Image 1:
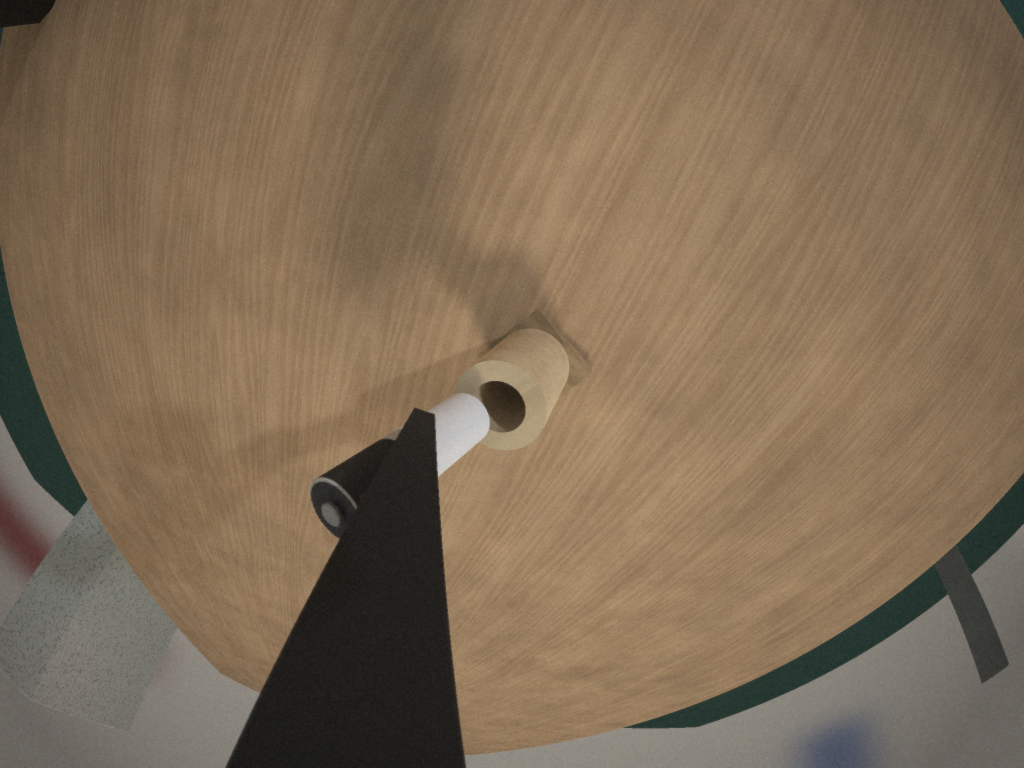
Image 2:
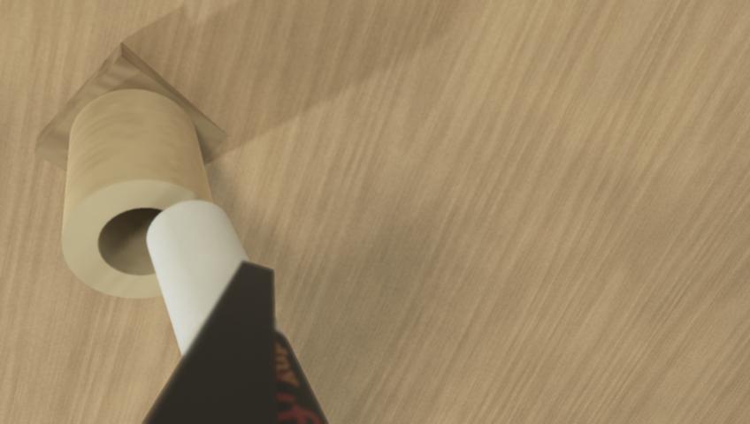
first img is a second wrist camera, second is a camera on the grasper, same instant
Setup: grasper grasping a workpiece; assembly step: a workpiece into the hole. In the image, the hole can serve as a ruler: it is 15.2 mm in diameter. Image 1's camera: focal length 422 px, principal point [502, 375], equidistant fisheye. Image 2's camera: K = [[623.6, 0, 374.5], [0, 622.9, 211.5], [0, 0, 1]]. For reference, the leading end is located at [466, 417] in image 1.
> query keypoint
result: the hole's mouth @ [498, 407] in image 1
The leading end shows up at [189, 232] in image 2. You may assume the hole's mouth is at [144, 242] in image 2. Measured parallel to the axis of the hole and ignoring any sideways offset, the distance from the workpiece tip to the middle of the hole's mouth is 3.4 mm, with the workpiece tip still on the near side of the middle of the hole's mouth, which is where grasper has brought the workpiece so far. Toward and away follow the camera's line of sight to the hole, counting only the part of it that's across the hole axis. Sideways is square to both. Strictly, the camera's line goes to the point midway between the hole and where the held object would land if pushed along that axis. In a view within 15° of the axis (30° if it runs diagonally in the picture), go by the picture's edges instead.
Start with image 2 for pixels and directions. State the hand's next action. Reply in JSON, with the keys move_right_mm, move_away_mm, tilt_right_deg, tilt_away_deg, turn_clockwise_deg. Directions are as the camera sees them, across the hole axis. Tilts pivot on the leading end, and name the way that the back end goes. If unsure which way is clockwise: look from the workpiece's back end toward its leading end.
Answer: {"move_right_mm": -7.7, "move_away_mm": 3.4, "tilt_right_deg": -7, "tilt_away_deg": -2, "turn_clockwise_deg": 0}
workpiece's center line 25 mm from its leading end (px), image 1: [412, 456]
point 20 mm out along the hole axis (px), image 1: [470, 441]
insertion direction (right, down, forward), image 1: [0.31, -0.33, 0.89]
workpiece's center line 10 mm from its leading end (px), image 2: [203, 268]
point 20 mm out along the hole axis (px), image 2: [150, 320]
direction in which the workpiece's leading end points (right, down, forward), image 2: [-0.44, -0.57, 0.69]
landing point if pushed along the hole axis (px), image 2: [187, 221]
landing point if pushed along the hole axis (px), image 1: [471, 412]
